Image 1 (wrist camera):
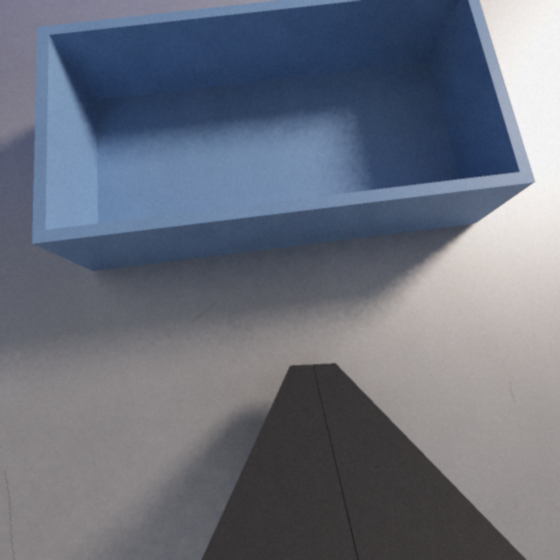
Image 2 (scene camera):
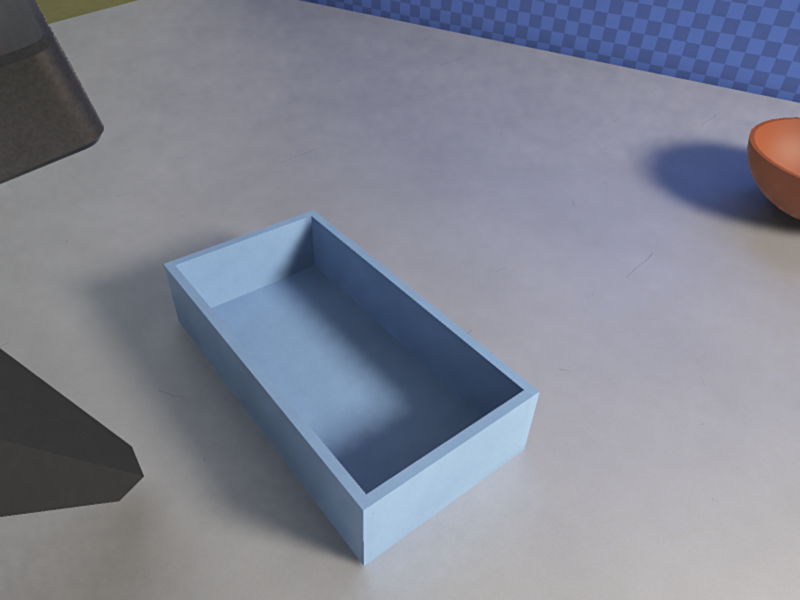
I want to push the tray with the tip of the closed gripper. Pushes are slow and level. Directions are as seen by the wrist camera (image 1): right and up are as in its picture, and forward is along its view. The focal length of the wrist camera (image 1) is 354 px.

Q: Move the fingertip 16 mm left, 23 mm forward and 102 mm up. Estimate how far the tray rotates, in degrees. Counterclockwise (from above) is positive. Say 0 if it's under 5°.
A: 0

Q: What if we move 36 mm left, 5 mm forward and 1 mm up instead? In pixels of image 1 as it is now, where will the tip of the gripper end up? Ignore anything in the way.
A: (210, 371)

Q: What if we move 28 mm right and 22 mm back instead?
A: (420, 399)

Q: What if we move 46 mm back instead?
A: (331, 435)

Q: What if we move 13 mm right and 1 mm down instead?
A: (349, 379)
